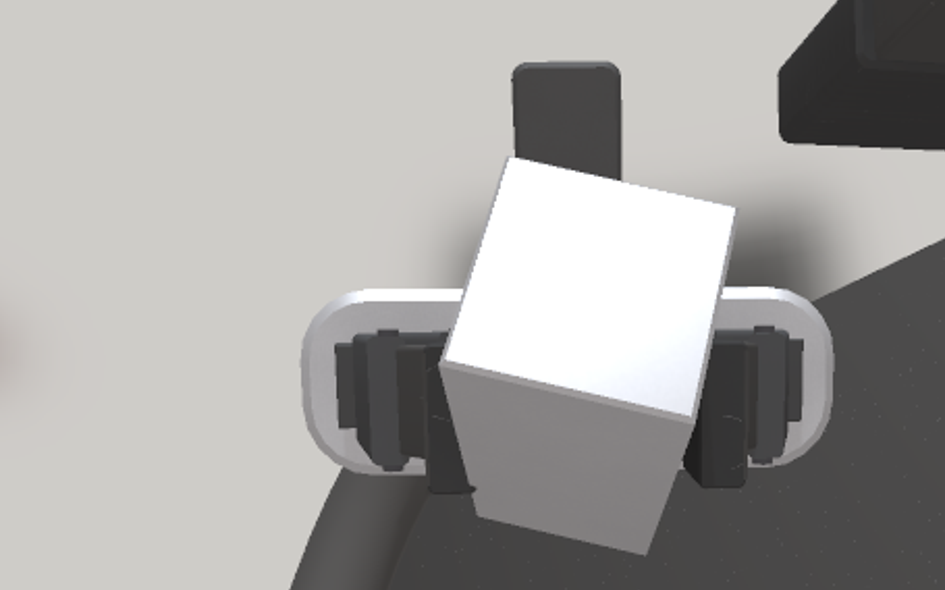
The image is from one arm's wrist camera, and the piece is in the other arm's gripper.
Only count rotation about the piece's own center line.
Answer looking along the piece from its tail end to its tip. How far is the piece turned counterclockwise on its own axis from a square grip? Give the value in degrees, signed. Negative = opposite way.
15
